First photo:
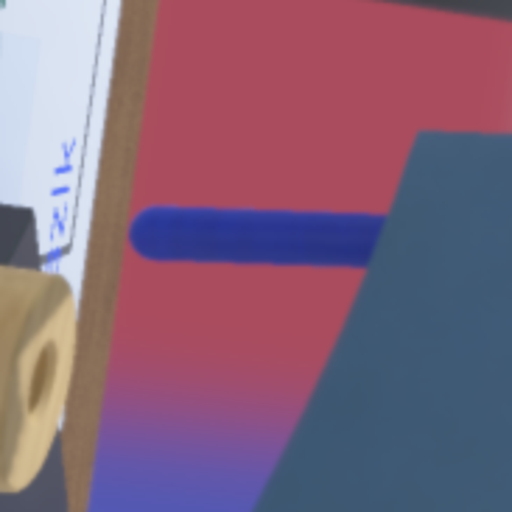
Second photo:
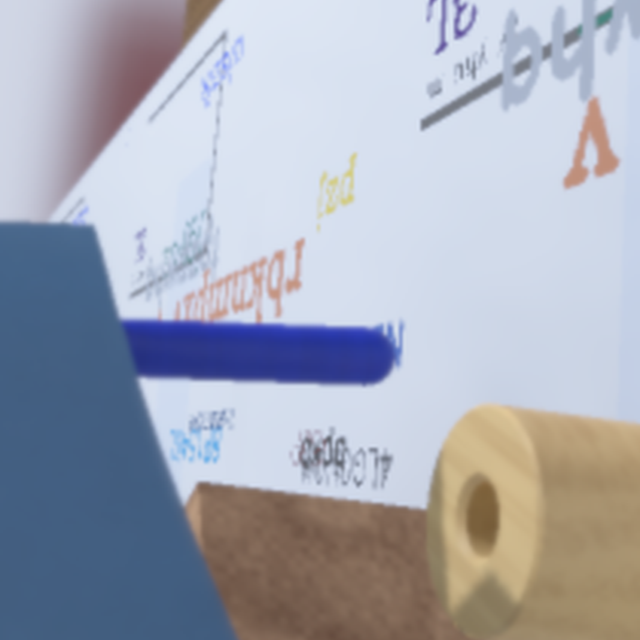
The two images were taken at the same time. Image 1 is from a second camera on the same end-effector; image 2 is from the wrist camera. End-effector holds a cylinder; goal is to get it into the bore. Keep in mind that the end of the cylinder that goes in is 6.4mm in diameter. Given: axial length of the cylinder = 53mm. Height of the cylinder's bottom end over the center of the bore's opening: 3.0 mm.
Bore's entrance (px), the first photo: (42, 381)
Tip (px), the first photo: (130, 232)
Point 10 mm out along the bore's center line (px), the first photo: (143, 393)
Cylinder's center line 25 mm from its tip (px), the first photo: (347, 240)
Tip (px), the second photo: (393, 357)
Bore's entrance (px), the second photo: (476, 518)
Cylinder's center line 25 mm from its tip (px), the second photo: (161, 349)
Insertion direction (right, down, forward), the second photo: [0.98, 0.14, 0.11]
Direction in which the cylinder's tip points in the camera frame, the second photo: [1.00, 0.04, 0.02]
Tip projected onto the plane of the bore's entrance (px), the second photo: (420, 361)
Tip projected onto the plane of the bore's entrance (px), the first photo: (103, 228)
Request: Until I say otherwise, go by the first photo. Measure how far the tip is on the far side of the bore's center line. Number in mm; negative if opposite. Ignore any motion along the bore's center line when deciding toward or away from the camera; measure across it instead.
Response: 12.8
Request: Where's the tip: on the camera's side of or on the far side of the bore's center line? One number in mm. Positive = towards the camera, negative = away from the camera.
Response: -12.8
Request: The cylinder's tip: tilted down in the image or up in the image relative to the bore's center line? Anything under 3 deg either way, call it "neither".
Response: Down
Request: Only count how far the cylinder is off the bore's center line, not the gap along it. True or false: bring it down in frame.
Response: True
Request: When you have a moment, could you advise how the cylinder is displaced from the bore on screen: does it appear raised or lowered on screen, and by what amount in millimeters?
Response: Raised, 16.9 mm
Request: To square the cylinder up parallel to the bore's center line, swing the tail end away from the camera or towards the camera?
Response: Away
